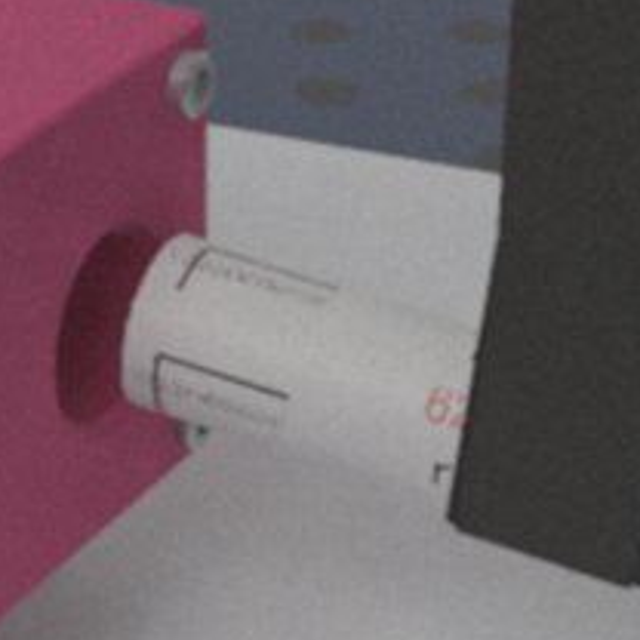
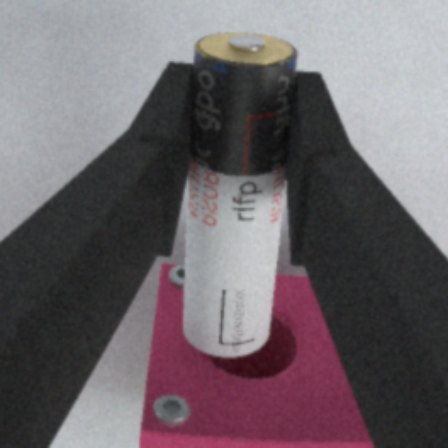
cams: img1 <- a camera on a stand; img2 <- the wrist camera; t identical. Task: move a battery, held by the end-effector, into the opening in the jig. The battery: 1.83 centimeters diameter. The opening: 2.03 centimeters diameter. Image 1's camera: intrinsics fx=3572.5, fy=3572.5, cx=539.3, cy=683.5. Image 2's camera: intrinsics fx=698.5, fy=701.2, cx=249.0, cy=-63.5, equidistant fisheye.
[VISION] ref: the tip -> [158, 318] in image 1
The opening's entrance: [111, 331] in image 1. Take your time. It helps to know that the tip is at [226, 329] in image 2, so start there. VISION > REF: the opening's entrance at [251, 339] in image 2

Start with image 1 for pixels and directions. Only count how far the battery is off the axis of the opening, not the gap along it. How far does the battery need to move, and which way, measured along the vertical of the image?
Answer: 2 mm toward the bottom

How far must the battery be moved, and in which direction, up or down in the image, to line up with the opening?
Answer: 2 mm down

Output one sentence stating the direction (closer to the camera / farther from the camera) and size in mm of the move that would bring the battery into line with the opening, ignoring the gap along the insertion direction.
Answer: Move it 5 mm closer to the camera.

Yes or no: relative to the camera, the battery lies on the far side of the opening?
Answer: Yes

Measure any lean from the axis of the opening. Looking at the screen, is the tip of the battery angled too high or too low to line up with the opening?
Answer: Too high

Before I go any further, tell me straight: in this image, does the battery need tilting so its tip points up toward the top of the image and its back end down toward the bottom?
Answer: No

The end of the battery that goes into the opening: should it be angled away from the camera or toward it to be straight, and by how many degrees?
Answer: Away from the camera, 7°

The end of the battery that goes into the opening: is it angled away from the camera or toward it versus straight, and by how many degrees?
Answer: Toward the camera, 7°

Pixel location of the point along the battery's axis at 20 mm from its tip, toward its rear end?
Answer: [335, 376]

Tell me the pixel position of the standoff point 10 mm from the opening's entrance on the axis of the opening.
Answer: [198, 352]

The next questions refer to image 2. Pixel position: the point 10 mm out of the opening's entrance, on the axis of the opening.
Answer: [258, 309]

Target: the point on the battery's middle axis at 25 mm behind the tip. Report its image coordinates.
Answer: [232, 237]

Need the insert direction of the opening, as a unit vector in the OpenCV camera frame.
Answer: [-0.13, 0.95, 0.28]

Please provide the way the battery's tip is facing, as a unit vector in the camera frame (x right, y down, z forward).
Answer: [-0.07, 0.98, 0.17]

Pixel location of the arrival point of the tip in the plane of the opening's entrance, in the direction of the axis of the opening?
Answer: [224, 336]

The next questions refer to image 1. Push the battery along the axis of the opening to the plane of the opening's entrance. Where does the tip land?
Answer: [139, 313]

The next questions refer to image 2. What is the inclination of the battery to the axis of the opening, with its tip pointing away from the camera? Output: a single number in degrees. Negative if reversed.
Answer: -7
